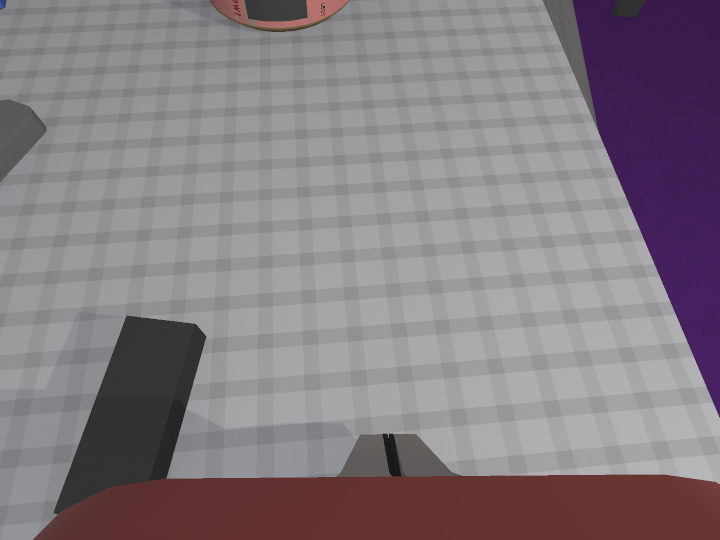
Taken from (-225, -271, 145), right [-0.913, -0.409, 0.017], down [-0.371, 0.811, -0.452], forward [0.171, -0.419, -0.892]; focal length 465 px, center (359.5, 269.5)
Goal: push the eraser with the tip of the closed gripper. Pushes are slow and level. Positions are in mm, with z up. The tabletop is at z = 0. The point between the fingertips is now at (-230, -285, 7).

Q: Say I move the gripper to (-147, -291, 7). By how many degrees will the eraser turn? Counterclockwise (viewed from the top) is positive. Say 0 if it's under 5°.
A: 40

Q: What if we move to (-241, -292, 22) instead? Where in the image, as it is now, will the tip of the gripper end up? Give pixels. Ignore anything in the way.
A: (443, 450)
